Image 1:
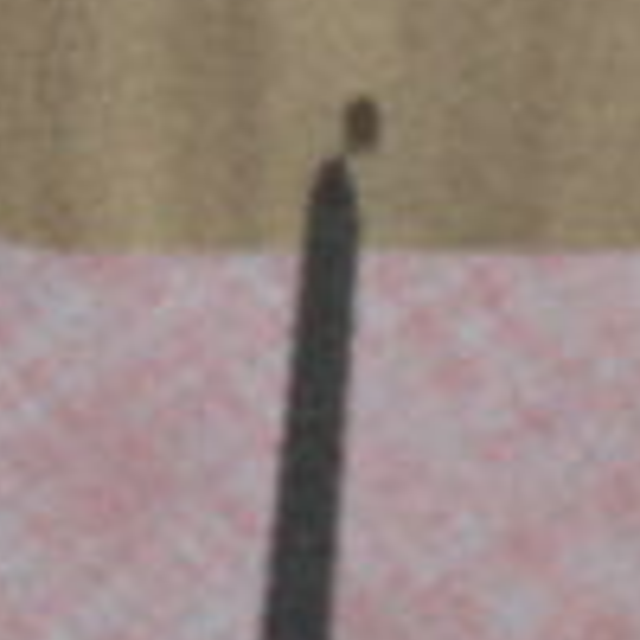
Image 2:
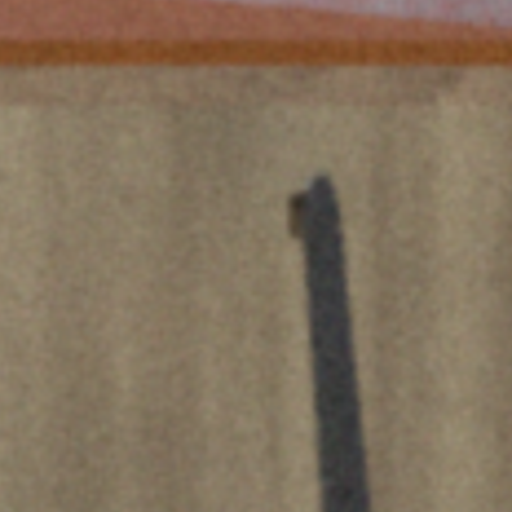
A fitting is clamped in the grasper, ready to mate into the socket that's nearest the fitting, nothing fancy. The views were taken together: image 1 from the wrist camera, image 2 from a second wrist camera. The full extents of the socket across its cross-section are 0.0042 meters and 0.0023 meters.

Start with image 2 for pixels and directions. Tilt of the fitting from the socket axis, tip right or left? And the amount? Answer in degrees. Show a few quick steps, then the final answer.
Tip at [318, 186]
30 mm back along its center line: [339, 437]
If it were straight, that would be at [304, 364]
The difference has a component of 42.4 px right
At about 15.24 px/mm, that's 42.4 / 15.24 = 2.8 mm
Its rear end leans asin(2.8 / 30) = 5° that way, so its tip points left
=> Left, 5°
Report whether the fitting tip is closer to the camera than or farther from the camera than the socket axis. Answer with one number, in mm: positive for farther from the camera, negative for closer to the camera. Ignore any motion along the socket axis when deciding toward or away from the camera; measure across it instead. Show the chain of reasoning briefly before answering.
Image 2: tip at [318, 186], socket at [301, 216]
Image 1: tip at [336, 180], socket at [362, 128]
Let g be the gap along the axis, d the offset away from image 2's camera, and s the offset to the right in image 2
s ≈ 1.1 mm
In image 2 it looks -2.5 mm out along the axis: 0.4 g + 0.92 d - 0.01 s = -2.5
In image 1 it looks 2.9 mm out along the axis: 0.65 g - 0.75 d - 0.11 s = 2.9
Solving: g = 1.0 mm, d = -3.1 mm
=> -3.1
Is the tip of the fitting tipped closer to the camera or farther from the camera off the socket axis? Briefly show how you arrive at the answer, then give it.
If it were straight, the fitting would be seen about 23° from end-on
It's seen about 33° from end-on
Its rear end leans 33 - 23 = 10° farther from the camera, so its tip points closer to the camera
=> Closer
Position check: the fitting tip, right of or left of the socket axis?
Right
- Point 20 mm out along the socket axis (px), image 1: [375, 392]
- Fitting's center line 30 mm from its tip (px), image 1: [306, 520]
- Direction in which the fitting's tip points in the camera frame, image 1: [0.08, -0.34, 0.94]
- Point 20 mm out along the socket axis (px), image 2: [290, 329]
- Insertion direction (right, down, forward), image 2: [0.00, -0.24, 0.97]
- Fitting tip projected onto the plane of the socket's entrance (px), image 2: [318, 181]
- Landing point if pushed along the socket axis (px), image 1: [336, 169]
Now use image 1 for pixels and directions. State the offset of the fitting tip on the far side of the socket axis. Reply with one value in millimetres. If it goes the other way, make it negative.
3.0
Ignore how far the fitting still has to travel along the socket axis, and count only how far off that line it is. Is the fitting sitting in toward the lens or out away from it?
out
